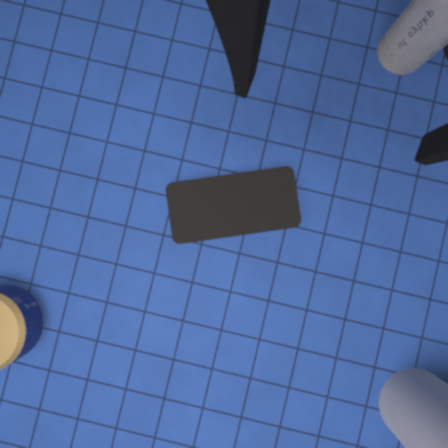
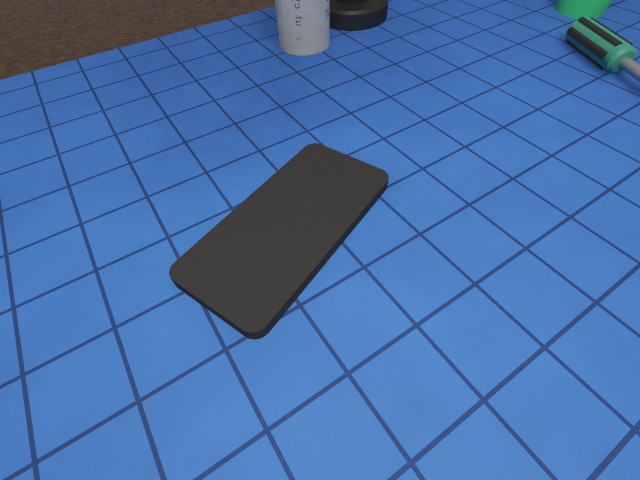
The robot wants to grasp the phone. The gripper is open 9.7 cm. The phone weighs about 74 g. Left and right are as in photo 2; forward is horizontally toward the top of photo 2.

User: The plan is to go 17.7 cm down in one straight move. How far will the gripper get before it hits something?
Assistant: About 16.2 cm
